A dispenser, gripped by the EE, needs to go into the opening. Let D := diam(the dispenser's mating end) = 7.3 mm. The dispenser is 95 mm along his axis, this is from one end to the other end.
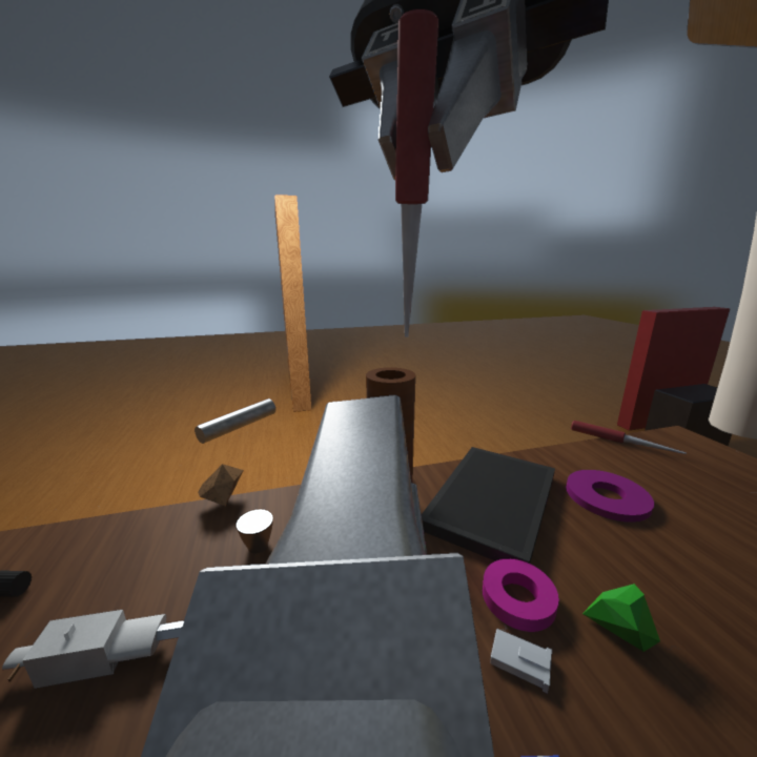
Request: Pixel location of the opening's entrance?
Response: [390, 374]
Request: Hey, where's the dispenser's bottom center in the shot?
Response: [406, 336]
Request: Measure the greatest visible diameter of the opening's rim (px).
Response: 30
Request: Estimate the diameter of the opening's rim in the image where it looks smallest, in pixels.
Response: 9
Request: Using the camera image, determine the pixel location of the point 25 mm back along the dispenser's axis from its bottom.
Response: [408, 272]
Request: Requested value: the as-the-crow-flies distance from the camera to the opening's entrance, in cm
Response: 11.6 cm
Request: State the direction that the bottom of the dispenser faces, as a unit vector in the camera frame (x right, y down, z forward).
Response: [0.00, 0.89, 0.46]
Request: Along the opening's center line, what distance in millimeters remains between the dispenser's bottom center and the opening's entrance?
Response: 5.7 mm
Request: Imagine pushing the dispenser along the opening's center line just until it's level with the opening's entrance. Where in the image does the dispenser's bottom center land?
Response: [406, 350]
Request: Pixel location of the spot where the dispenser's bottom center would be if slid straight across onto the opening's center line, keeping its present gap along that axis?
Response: [390, 357]
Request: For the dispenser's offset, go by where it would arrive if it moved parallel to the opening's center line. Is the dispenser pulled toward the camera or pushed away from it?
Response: pushed
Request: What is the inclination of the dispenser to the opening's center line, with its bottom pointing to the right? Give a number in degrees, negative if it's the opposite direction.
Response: -0.8
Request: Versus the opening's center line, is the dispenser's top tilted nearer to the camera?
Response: yes
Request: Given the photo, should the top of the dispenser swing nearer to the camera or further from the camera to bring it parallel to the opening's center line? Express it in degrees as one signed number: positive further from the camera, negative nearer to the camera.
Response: 9.0
